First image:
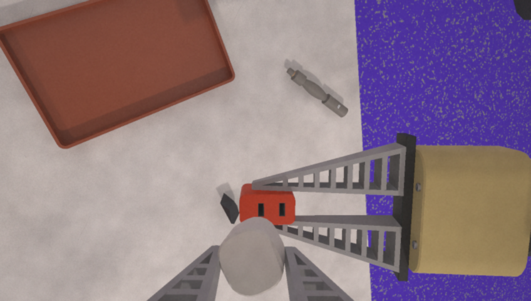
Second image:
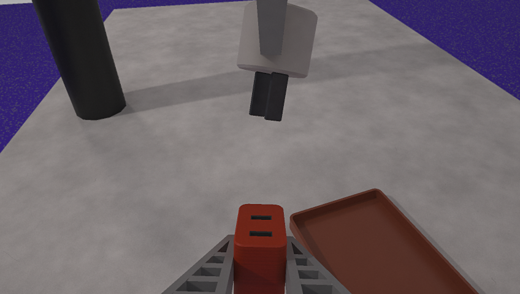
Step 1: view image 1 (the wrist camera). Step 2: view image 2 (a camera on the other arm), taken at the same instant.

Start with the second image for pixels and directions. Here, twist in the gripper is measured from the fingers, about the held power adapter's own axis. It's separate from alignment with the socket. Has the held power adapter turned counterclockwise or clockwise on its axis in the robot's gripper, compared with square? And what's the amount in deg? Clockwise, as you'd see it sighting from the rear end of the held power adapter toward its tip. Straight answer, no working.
Counterclockwise, 29°

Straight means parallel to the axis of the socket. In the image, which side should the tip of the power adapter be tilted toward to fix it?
Right

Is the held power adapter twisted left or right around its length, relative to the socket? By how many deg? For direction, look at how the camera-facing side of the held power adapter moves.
Right, 27°

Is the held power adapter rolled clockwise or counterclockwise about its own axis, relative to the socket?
Counterclockwise

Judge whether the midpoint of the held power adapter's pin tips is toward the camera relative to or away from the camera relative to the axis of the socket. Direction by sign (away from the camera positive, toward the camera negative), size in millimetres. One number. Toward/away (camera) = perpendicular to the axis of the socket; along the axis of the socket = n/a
7

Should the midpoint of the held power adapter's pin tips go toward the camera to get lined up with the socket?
Yes

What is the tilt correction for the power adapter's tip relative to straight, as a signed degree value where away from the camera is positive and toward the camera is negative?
+7°

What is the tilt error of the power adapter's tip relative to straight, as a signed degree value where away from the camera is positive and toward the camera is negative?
-7°

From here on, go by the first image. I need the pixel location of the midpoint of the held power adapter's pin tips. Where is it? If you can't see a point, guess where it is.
[260, 236]

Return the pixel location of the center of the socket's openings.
[271, 209]

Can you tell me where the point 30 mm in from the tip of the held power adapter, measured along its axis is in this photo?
[252, 255]

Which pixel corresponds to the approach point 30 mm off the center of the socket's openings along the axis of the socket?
[273, 228]

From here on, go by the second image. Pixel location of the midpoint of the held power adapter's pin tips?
[264, 118]

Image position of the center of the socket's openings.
[261, 225]

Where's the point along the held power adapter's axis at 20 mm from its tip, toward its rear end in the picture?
[272, 64]

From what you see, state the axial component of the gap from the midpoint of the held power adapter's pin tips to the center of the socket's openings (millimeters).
41 mm

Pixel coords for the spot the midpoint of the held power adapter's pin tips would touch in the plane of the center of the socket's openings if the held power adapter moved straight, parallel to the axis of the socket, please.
[261, 216]

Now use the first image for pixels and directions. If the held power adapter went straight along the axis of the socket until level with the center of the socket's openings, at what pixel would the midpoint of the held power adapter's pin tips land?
[260, 209]
